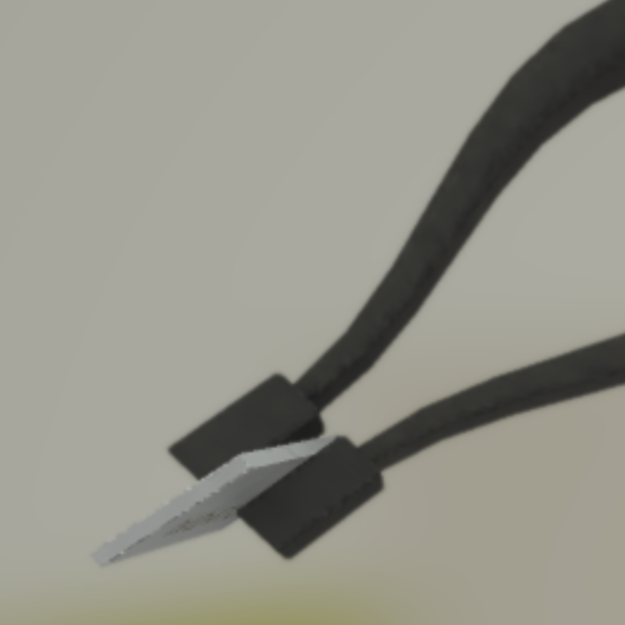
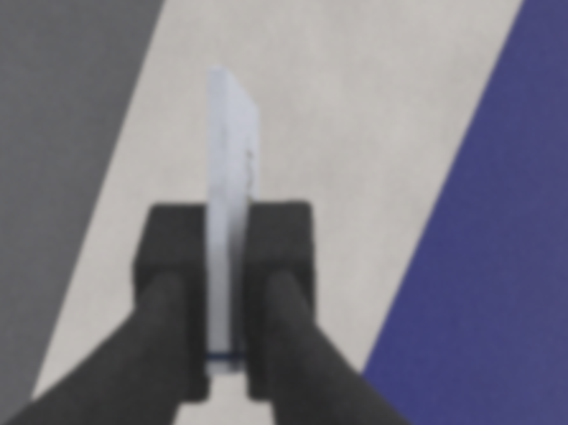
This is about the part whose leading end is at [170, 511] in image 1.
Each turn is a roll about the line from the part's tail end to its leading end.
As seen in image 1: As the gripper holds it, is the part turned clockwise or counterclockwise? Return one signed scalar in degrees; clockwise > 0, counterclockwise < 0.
6
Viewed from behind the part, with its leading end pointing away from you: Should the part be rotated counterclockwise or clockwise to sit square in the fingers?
clockwise
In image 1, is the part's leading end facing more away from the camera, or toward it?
toward
